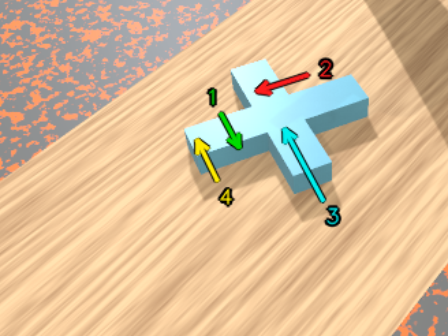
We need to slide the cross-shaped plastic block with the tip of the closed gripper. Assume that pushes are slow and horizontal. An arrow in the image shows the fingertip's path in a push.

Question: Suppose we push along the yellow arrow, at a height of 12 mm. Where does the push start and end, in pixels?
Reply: From (217, 180) to (197, 140)

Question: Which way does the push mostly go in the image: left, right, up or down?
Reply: up

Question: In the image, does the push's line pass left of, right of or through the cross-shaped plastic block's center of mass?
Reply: Left of it

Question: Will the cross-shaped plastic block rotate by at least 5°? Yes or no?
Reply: Yes
